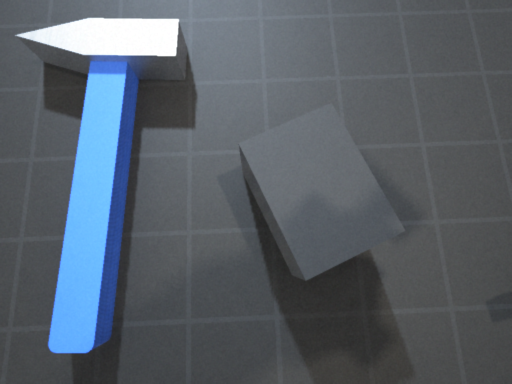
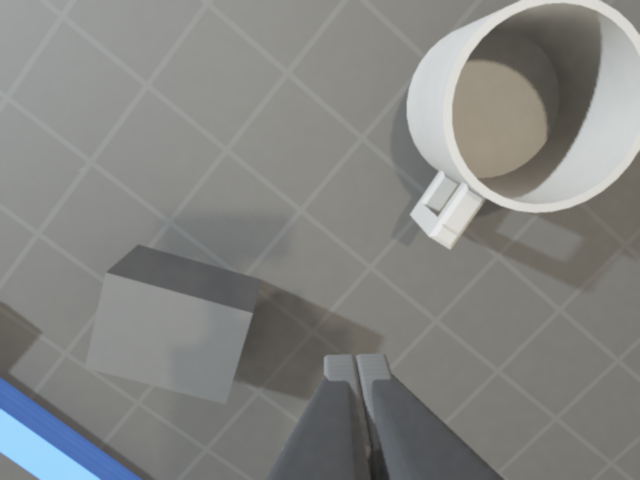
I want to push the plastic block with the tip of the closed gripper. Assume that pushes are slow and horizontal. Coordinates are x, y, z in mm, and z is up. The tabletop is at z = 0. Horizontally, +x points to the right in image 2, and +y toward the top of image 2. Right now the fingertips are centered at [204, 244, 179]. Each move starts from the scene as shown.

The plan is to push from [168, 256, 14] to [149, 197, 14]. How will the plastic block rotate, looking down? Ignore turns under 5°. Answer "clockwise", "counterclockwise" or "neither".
clockwise

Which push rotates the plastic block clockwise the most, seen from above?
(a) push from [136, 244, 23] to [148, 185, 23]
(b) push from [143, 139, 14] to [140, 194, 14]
(a)

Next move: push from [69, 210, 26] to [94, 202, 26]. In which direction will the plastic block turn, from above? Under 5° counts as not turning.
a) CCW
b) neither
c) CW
b

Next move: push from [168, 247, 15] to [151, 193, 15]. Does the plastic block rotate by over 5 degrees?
Yes

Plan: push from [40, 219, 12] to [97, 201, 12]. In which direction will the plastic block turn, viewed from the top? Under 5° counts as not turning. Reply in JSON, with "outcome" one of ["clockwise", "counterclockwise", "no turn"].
{"outcome": "no turn"}

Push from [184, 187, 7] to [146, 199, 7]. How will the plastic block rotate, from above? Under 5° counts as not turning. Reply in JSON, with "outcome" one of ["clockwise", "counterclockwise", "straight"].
{"outcome": "counterclockwise"}

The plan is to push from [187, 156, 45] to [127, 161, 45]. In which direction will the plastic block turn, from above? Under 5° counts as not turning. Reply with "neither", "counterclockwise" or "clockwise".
clockwise

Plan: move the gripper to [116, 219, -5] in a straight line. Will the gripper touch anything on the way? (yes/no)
yes

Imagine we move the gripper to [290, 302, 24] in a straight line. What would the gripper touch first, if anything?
The mug
